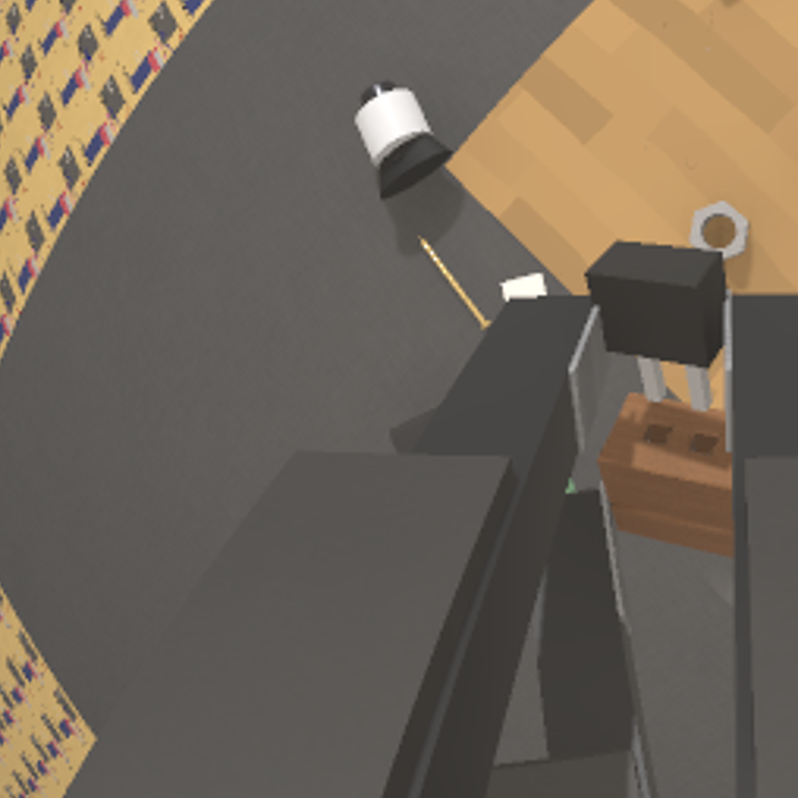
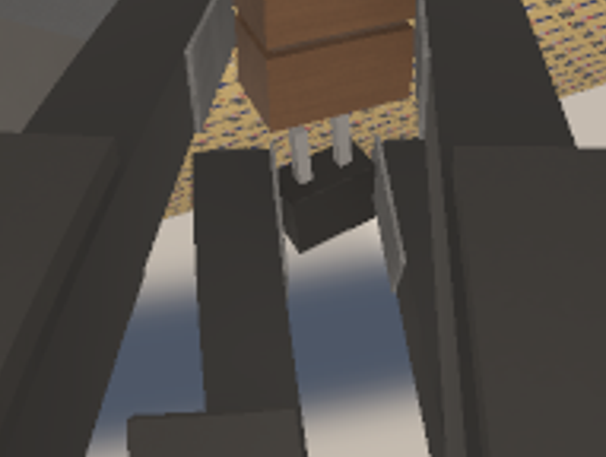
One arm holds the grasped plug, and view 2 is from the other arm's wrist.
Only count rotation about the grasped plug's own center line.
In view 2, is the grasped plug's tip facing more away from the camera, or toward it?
toward

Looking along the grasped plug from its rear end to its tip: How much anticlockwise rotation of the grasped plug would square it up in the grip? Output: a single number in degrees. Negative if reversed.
22

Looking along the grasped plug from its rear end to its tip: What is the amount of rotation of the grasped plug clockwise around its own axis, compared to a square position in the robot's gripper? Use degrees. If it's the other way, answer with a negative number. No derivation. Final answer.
22
